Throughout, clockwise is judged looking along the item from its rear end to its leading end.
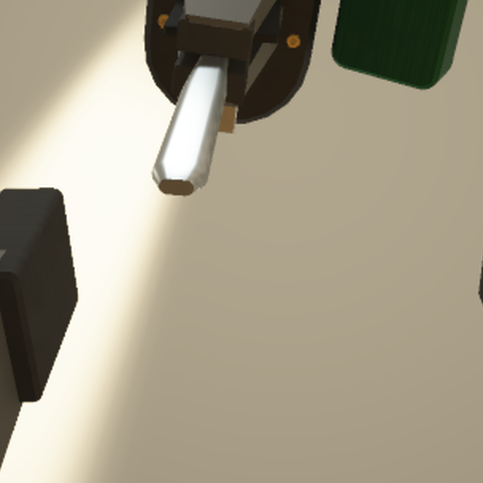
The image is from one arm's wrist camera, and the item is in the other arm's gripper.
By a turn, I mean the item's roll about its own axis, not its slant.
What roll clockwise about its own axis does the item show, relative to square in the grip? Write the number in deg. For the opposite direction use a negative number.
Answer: 4
